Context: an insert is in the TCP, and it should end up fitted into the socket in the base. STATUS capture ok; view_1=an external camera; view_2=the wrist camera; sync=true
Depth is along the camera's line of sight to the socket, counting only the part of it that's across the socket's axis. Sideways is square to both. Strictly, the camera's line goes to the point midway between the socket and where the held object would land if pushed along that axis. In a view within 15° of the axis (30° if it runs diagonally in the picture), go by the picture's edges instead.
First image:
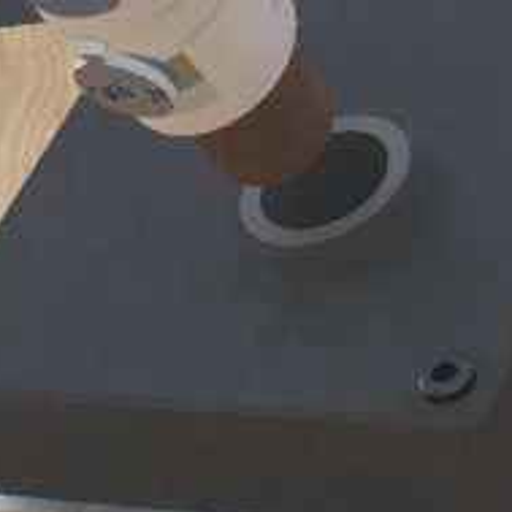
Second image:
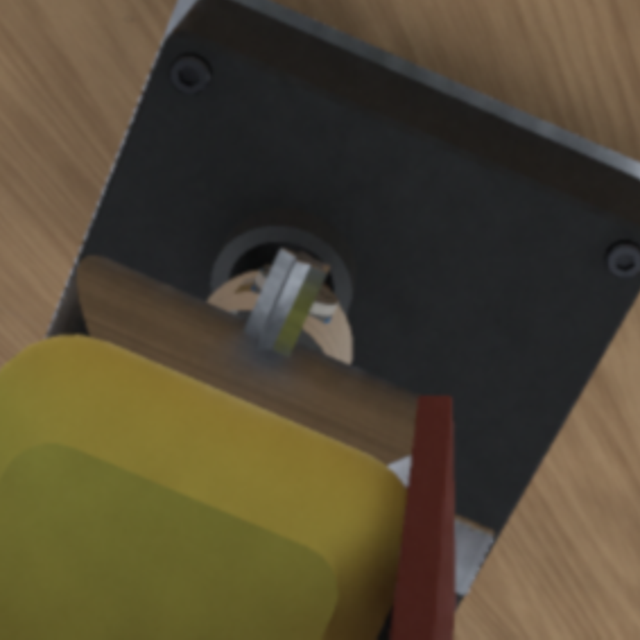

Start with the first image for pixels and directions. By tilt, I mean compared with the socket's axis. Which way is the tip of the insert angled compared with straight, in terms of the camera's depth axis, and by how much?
Away from the camera, 15.4°
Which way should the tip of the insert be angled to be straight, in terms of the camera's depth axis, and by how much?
Toward the camera, 15.4°
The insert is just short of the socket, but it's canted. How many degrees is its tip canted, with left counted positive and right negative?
-8.0°
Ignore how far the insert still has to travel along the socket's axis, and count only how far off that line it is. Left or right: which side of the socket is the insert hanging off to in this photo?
left
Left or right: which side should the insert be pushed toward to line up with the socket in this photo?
right
